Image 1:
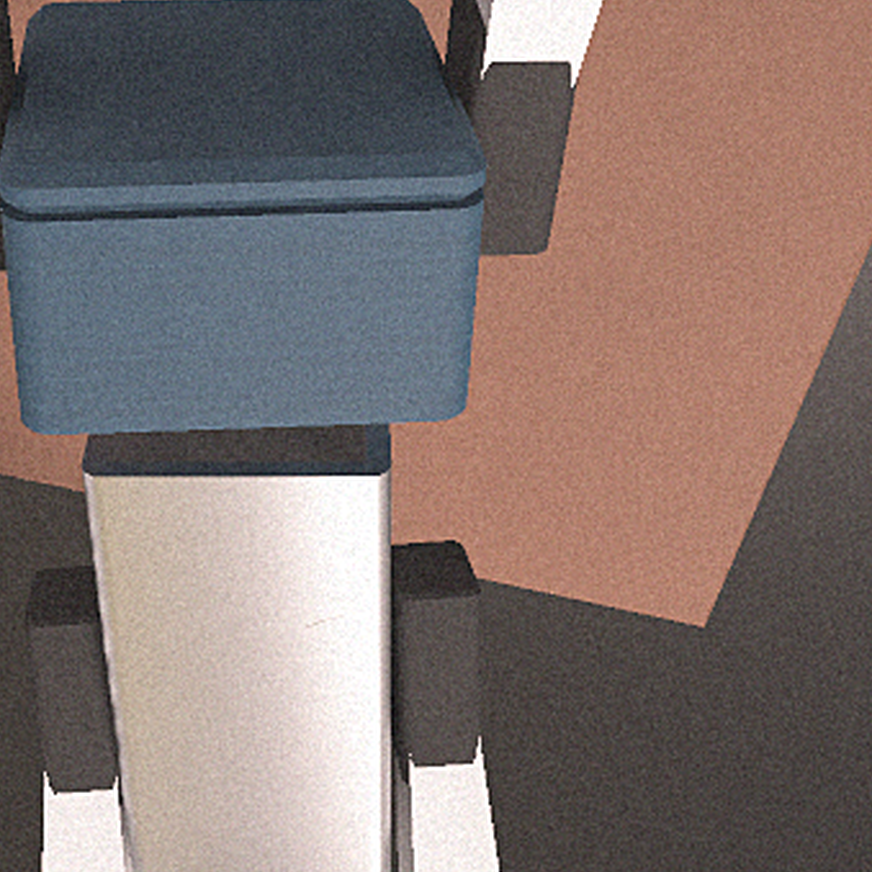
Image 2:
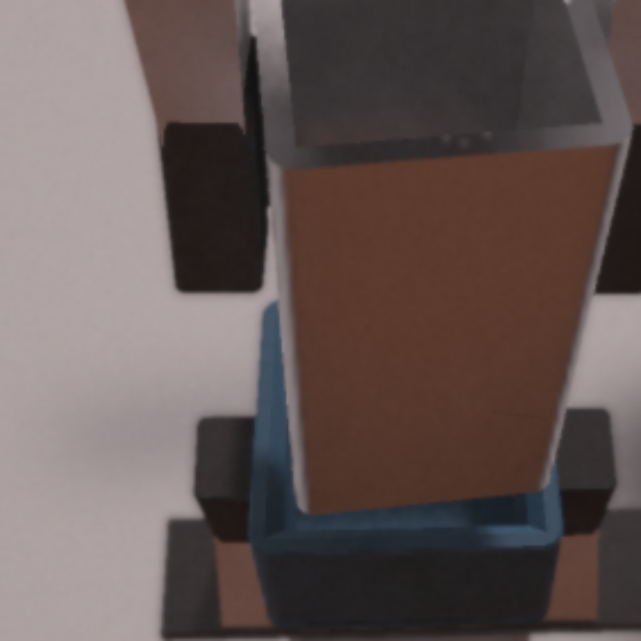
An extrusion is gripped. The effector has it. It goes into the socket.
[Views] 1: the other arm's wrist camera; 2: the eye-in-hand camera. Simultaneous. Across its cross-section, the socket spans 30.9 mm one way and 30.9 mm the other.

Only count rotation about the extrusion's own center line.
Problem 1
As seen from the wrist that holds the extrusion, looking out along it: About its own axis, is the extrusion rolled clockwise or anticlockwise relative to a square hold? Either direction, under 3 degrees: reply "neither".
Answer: Anticlockwise
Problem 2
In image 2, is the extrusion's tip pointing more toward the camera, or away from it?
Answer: Away
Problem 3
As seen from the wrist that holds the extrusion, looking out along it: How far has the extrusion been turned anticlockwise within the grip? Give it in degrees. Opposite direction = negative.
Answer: 6
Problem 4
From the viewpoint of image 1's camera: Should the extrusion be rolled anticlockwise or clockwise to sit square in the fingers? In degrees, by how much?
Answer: 6 degrees anticlockwise
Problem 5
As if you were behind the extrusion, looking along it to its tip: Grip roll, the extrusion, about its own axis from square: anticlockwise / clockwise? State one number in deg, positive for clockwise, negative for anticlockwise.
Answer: -6
